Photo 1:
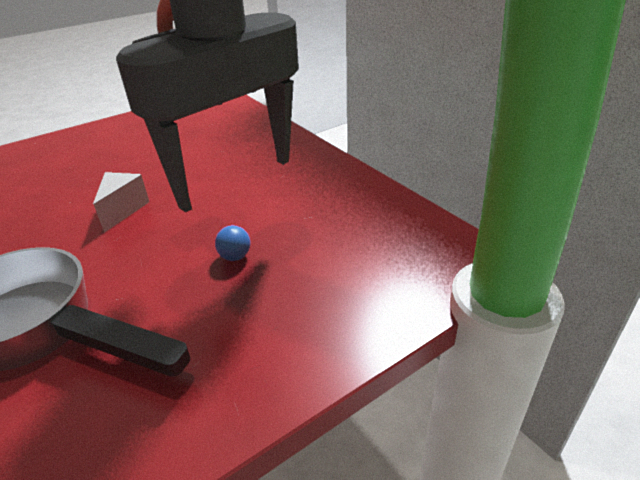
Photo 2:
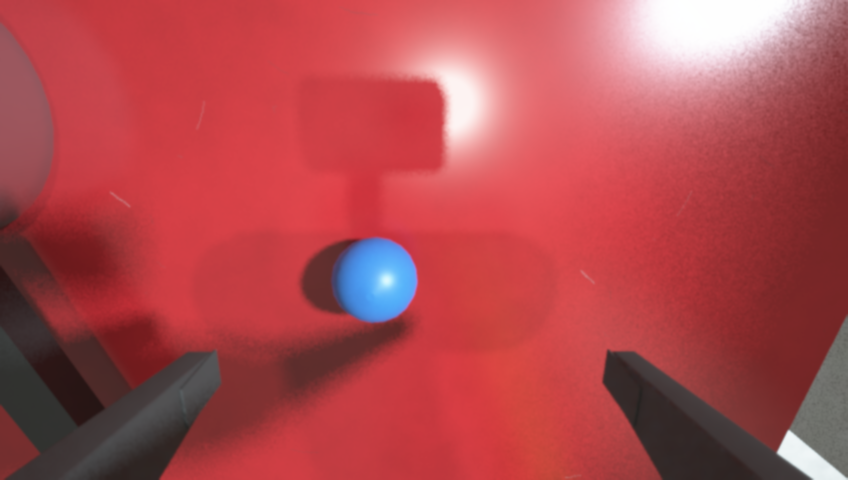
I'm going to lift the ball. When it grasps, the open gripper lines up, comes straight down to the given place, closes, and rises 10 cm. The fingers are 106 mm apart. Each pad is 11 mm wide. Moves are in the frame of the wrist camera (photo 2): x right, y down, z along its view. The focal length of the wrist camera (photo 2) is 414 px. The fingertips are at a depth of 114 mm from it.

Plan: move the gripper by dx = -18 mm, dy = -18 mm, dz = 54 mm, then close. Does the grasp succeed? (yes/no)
yes
